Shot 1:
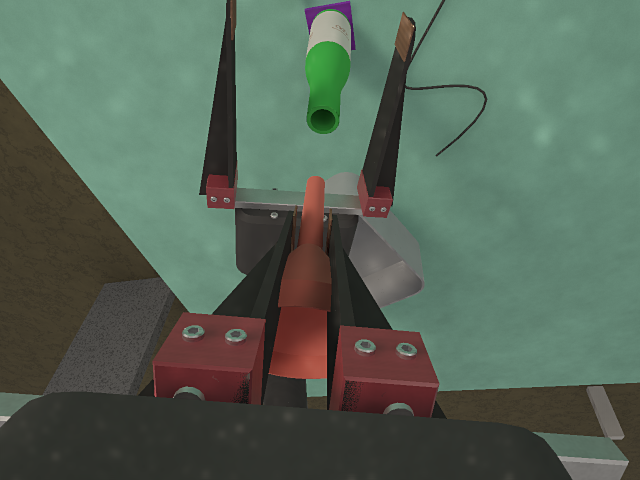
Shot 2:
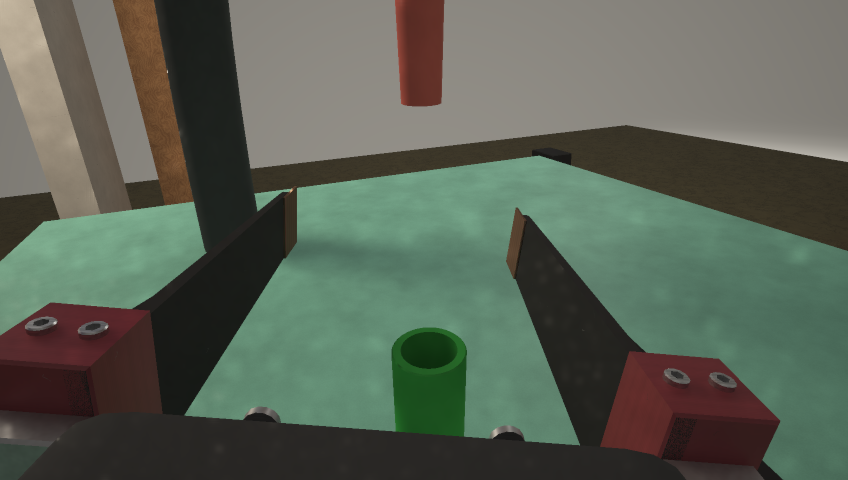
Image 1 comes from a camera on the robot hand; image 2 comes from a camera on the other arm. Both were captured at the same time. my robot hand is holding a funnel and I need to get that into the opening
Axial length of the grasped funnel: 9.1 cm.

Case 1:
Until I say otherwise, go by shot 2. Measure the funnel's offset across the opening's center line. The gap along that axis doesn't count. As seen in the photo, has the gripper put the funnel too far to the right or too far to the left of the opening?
It has put it too far to the left.
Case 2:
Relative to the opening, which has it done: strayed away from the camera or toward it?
away
